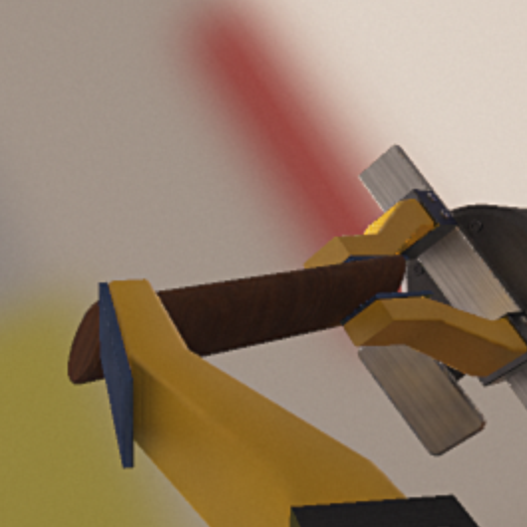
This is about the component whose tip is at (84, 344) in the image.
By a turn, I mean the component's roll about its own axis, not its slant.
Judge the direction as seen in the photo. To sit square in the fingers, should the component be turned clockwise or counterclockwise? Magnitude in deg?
clockwise, 15 degrees
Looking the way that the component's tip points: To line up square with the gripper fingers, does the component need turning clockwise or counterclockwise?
counterclockwise
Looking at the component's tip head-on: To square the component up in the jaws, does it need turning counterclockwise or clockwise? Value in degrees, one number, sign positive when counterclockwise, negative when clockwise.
-15
